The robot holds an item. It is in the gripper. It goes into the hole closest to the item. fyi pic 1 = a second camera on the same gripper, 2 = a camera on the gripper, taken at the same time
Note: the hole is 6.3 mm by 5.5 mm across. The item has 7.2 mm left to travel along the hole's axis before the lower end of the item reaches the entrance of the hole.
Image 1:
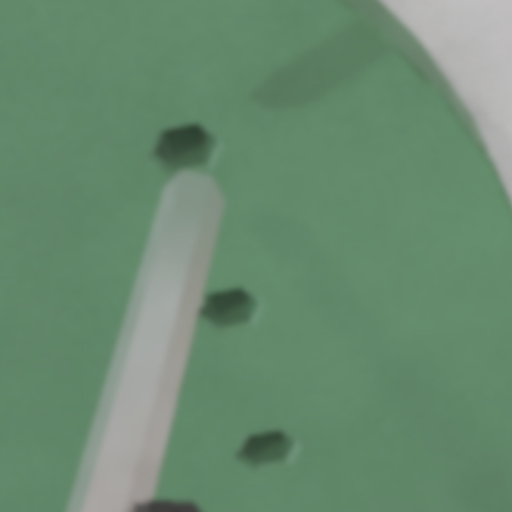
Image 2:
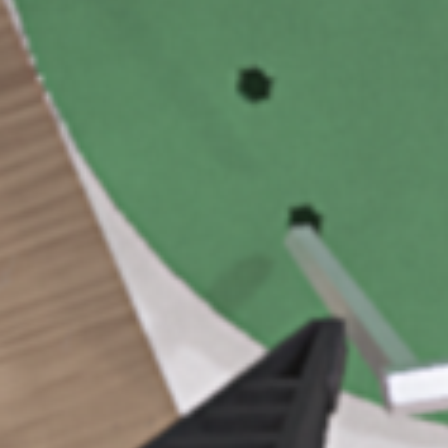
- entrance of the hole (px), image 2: [303, 222]
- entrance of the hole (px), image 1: [186, 150]
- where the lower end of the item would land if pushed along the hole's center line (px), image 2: [307, 233]
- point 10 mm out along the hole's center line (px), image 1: [203, 230]
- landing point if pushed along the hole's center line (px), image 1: [183, 136]
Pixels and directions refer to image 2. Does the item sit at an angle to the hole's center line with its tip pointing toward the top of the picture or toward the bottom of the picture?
up
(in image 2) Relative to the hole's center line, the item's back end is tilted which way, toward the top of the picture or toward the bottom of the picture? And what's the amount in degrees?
6.4 degrees down
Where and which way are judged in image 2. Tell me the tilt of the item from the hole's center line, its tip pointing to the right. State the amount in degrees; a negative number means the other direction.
-18.9
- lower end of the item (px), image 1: [195, 192]
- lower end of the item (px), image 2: [301, 241]
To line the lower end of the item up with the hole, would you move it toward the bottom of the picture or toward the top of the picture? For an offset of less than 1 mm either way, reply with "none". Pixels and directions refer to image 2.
up
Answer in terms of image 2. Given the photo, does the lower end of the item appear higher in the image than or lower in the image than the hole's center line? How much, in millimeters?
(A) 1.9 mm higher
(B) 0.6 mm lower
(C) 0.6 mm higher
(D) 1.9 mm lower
D
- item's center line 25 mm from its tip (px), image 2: [336, 289]
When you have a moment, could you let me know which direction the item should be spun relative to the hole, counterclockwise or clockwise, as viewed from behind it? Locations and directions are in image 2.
Counterclockwise
